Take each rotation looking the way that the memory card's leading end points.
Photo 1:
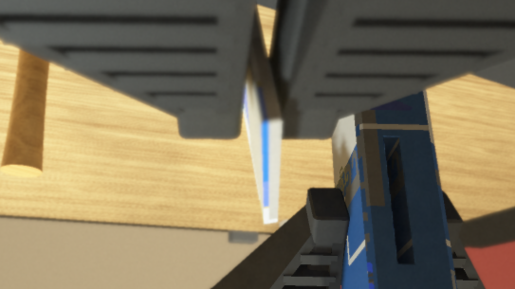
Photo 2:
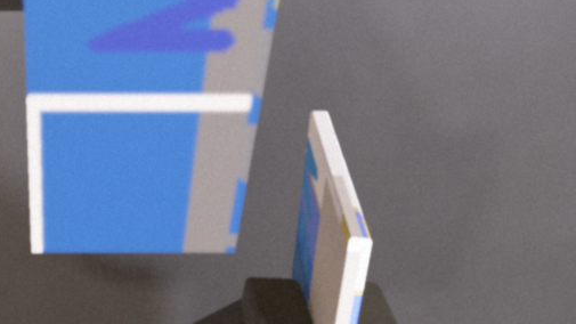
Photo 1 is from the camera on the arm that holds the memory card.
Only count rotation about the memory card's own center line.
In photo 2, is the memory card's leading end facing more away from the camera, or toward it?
Toward

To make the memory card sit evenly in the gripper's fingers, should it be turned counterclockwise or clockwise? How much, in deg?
8° clockwise

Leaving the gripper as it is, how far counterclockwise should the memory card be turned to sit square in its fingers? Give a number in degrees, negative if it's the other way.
-8
